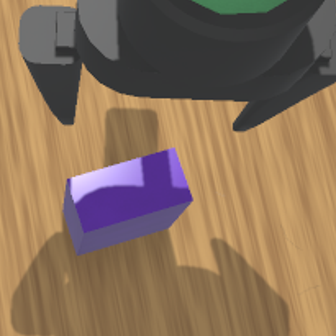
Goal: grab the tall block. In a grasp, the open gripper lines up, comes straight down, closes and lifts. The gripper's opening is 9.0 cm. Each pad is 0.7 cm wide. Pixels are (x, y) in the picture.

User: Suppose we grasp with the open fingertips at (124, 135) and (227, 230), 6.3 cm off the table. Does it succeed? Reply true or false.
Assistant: false
